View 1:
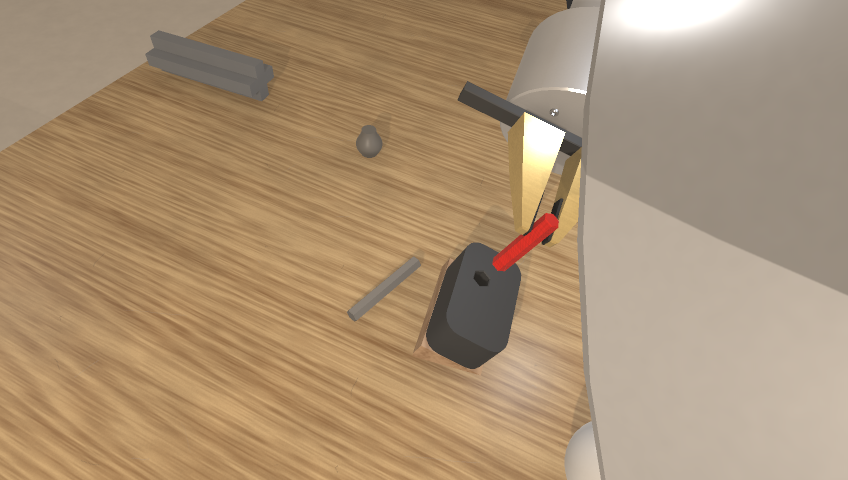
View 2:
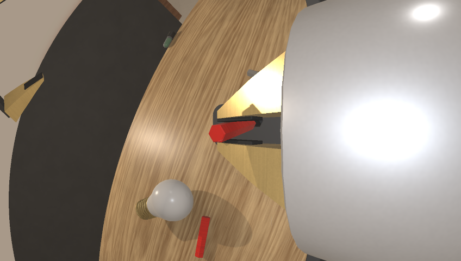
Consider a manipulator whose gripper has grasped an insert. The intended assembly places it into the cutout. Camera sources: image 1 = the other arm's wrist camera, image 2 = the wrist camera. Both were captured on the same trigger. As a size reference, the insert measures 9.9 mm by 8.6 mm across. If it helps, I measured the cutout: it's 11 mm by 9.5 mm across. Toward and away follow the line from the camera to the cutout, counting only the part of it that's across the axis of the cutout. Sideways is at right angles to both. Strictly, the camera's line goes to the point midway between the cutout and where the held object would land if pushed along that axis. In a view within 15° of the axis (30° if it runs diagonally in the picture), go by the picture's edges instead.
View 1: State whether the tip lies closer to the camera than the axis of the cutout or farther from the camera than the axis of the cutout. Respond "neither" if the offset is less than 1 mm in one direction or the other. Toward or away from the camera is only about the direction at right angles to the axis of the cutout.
Farther
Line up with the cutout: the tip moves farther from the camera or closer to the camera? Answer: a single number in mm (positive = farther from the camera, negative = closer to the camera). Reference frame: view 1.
-1.7
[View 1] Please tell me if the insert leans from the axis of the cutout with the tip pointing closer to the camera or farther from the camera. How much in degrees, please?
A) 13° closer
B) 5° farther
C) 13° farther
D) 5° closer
D
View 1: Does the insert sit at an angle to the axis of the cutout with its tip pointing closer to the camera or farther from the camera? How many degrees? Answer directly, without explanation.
Closer, 5°
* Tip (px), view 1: (498, 264)
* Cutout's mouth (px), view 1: (482, 278)
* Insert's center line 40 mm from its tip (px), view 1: (543, 227)
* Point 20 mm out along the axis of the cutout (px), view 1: (499, 261)
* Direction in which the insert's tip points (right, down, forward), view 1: [-0.49, 0.52, 0.70]
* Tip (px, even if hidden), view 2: (249, 123)
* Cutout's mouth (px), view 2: (256, 120)
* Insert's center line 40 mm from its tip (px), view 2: (222, 131)
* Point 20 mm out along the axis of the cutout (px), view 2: (245, 121)
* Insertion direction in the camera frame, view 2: [0.50, -0.07, 0.86]
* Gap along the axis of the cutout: 16.1 mm
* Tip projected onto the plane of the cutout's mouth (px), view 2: (257, 122)
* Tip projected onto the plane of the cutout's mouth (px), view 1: (484, 278)
